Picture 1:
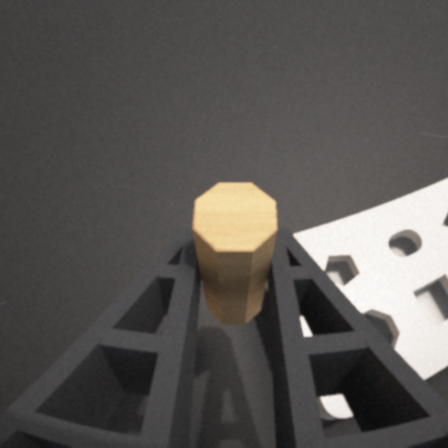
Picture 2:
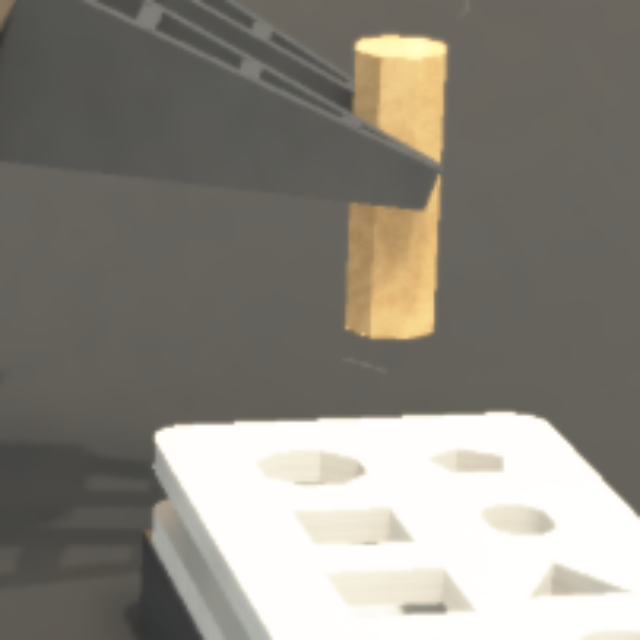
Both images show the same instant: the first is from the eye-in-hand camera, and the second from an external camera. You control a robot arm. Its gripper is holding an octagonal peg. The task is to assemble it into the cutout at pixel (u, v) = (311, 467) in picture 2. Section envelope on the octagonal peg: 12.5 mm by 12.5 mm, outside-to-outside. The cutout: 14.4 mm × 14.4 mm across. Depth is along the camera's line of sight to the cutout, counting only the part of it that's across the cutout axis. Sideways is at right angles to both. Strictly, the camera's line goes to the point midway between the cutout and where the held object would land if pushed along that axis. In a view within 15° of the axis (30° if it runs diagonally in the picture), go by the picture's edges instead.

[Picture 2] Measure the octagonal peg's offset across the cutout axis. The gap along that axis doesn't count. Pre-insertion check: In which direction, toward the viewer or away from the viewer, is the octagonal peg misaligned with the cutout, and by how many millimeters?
Away from the viewer, 36.5 mm

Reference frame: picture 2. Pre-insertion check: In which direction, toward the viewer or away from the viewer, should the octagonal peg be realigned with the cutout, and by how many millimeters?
Toward the viewer, 36.5 mm

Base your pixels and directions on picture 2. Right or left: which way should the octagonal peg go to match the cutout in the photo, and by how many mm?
Left, 10.1 mm
